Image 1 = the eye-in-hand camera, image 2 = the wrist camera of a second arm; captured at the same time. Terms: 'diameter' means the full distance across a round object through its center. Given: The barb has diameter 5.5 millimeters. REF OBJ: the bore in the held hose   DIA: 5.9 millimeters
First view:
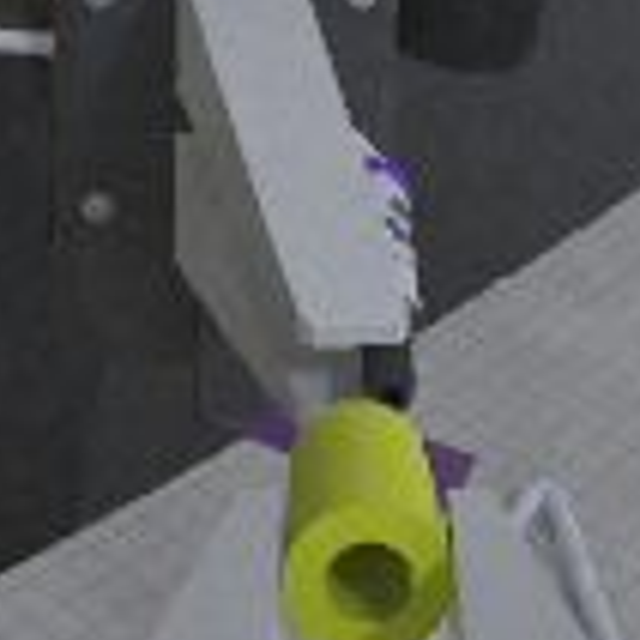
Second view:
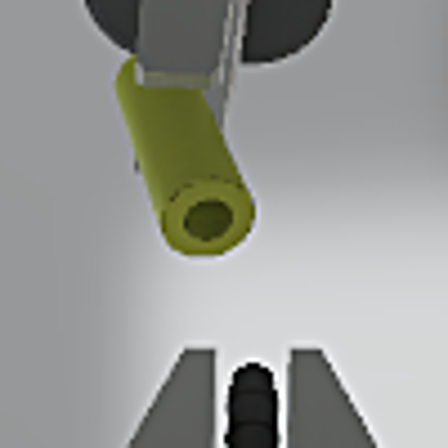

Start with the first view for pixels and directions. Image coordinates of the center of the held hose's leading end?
[357, 463]
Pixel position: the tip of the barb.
[390, 397]
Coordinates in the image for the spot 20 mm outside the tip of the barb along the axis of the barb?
[397, 489]
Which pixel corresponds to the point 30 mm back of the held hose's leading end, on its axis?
[367, 558]
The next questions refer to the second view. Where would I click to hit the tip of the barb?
[252, 378]
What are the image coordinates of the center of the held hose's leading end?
[208, 220]
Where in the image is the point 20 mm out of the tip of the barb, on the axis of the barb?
[252, 269]
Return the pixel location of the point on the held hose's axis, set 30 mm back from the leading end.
[162, 103]
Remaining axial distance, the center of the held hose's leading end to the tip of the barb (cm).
2.49 cm
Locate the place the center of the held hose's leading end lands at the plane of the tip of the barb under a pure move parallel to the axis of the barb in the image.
[201, 352]
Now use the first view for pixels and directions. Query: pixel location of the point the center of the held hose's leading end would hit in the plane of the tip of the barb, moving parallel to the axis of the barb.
[354, 350]
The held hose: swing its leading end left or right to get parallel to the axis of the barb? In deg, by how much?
Right, 1 degree
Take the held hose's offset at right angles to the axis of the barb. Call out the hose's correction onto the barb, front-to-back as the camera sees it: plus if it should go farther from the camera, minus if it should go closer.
+5.3 mm
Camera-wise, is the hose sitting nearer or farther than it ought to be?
nearer
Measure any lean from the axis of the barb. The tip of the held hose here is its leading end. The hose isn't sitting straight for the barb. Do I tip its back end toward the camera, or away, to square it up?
Away
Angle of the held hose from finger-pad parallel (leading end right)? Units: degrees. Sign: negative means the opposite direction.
-1
